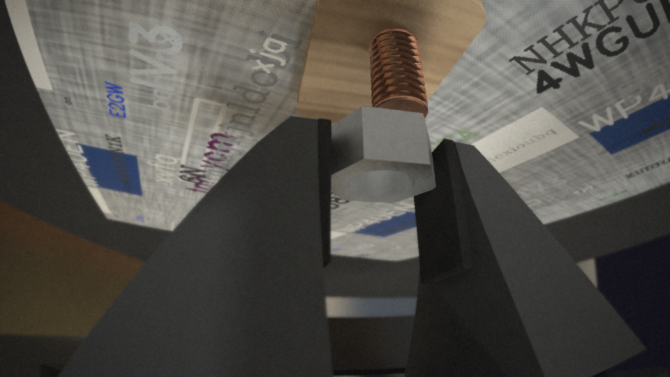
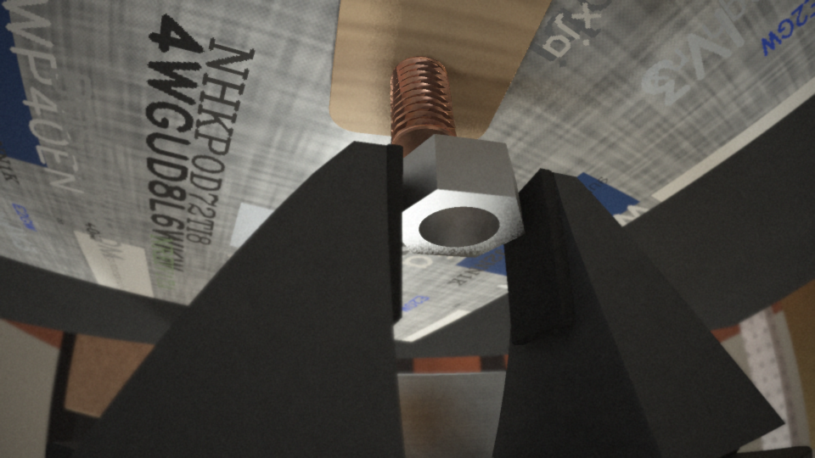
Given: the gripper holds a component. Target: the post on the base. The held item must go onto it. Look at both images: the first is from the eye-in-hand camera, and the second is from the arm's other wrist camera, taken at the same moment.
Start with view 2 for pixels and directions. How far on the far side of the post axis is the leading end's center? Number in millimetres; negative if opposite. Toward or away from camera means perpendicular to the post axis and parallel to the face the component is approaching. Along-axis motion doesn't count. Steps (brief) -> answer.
View 2: leading end at x=454, y=175, post at x=424, y=150
View 1: leading end at x=378, y=136, post at x=400, y=114
Let g be the gap along the axis, d the offset away from view 2's camera, and s the offset to the right in view 2
s ≈ 4.7 mm
In view 2 it looks 4.4 mm out along the axis: 0.75 g + 0.66 d - 0.03 s = 4.4
In view 1 it looks 3.8 mm out along the axis: 0.84 g - 0.54 d - 0.05 s = 3.8
Solving: g = 5.3 mm, d = 0.8 mm
Answer: 0.8

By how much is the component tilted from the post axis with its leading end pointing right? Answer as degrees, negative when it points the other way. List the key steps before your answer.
Leading end at x=454, y=175
10 mm back along its center line: x=459, y=227
If it were straight, that would be at x=460, y=226
The difference has a component of 1.6 px left
At about 6.52 px/mm, that's 1.6 / 6.52 = 0.2 mm
Its back end leans asin(0.2 / 10) = 1° that way, so its leading end points right
Answer: 1
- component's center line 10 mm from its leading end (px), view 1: x=381, y=183
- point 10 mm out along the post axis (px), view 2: x=427, y=197
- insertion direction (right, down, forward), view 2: [-0.03, -0.86, 0.51]
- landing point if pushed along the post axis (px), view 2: x=452, y=151
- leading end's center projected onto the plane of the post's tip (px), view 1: x=377, y=113
